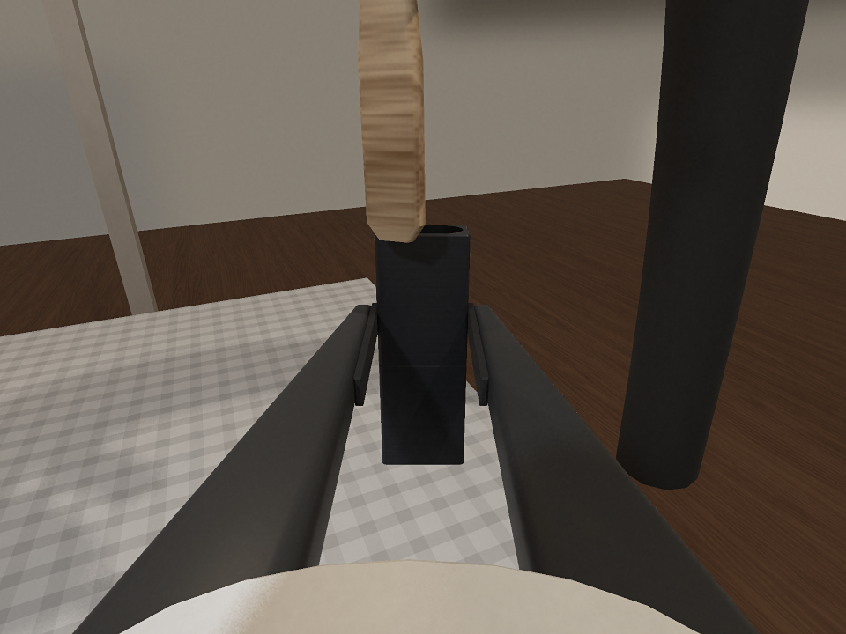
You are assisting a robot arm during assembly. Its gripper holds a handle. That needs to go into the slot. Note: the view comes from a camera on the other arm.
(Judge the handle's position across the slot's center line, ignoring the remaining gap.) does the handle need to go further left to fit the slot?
no
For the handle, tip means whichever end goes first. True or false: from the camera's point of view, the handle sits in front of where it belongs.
True
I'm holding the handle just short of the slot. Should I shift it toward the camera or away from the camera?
I should shift it away from the camera.
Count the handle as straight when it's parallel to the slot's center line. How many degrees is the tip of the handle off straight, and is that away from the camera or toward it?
2°, away from the camera
